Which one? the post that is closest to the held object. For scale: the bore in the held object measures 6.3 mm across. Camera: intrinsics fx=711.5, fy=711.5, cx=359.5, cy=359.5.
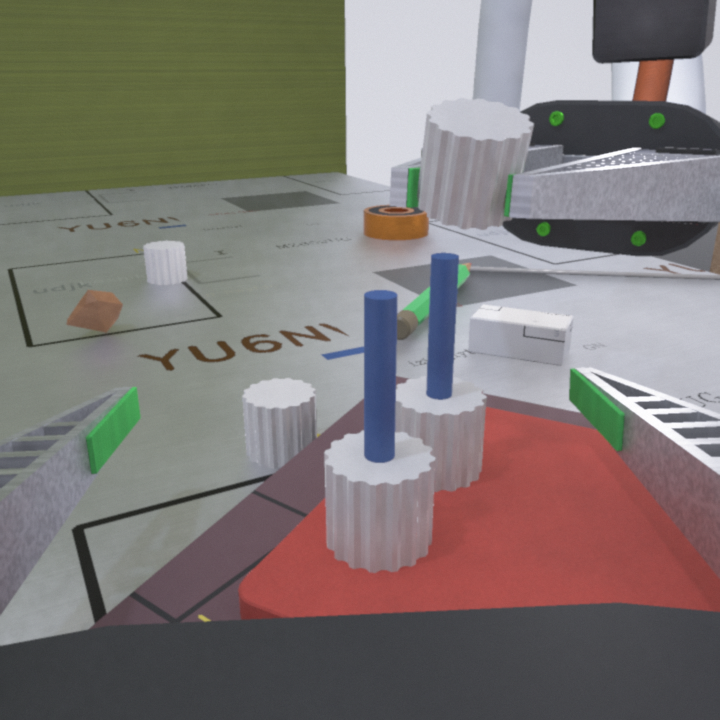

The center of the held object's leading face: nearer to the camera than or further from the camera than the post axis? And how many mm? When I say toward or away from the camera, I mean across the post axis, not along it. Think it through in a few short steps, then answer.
Bottom at (465, 204), post at (445, 256)
Gap along the axis ≈ 9.3 mm
Pushed straight on, it lands at (463, 246)
Its miss has a component of 10.3 px further from the camera
Scale that way ≈ 1.07 px/mm
Offset = 10.3 / 1.07 = 9.6 mm
So: further, 9.6 mm
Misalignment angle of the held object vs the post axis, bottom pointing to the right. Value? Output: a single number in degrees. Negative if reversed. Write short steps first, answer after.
Bottom at (465, 204)
10 mm back along its center line: (472, 162)
If it were straight, that would be at (467, 158)
The difference has a component of 4.7 px to the right
At about 4.72 px/mm, that's 4.7 / 4.72 = 1.0 mm
Its back end leans asin(1.0 / 10) = 6° that way, so its bottom points to the left
So: -6
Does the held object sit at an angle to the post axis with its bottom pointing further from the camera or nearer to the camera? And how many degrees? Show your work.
If it were straight, the held object would be seen about 80° from end-on
It's seen about 62° from end-on
Its back end leans 80 - 62 = 18° nearer to the camera, so its bottom points further from the camera
So: further, 18°
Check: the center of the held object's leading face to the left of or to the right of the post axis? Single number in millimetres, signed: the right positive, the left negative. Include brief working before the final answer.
Bottom at (465, 204), post at (445, 256)
Gap along the axis ≈ 9.3 mm
Pushed straight on, it lands at (463, 246)
Its miss has a component of 17.7 px to the right
Scale that way ≈ 4.57 px/mm
Offset = 17.7 / 4.57 = 3.9 mm
So: +3.9
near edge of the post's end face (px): (444, 259)
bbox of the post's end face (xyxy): [430, 252, 459, 259]
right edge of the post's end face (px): (459, 256)
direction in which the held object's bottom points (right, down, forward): [-0.06, 0.75, 0.65]
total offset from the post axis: 10.3 mm
